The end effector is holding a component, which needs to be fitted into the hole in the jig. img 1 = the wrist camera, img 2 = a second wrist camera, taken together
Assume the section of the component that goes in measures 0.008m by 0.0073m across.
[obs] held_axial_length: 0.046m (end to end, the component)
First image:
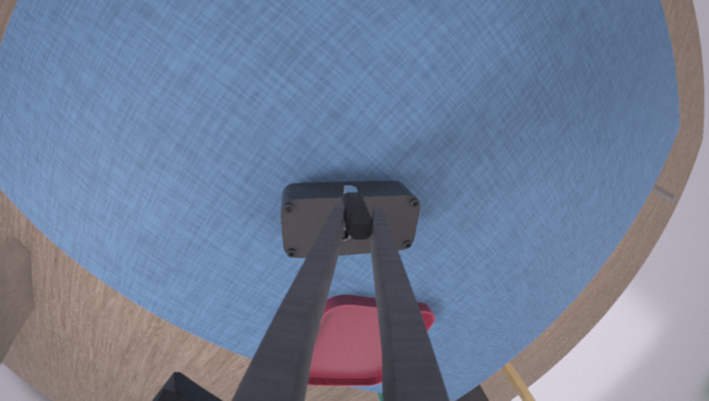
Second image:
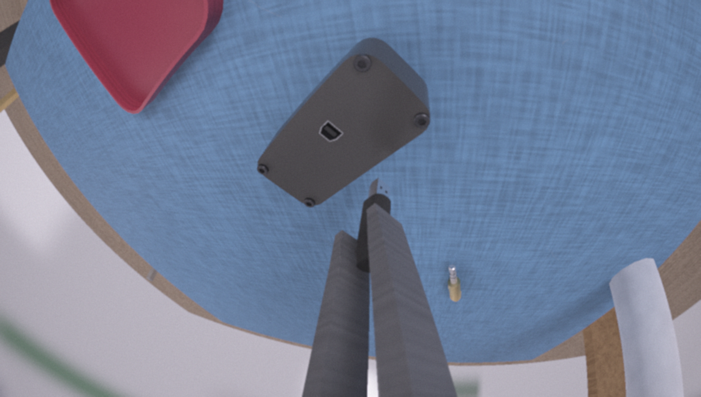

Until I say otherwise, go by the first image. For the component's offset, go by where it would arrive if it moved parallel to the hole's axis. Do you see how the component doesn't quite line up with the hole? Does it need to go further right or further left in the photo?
It needs to go further left.
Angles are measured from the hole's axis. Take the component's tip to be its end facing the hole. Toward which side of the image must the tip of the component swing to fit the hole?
Left
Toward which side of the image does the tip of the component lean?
Right
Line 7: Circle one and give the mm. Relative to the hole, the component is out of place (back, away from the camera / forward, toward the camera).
Forward, toward the camera, 31.2 mm
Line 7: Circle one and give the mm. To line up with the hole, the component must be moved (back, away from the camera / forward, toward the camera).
Back, away from the camera, 31.2 mm
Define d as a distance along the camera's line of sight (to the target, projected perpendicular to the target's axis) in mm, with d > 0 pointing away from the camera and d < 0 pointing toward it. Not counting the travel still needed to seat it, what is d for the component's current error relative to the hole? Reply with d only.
-31.2
